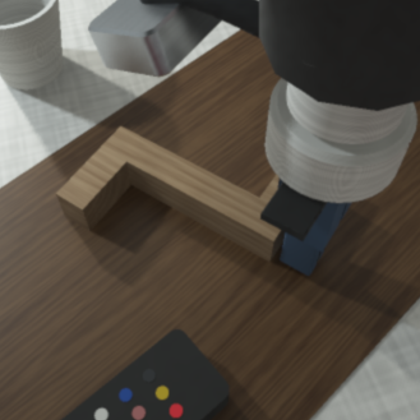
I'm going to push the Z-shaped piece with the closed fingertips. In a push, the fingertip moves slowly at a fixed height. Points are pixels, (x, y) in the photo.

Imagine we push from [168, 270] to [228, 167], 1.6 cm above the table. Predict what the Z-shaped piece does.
It slides, and turns counterclockwise by about 25° (seen from above).

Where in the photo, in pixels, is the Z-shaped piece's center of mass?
[191, 190]

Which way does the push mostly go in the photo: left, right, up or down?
up
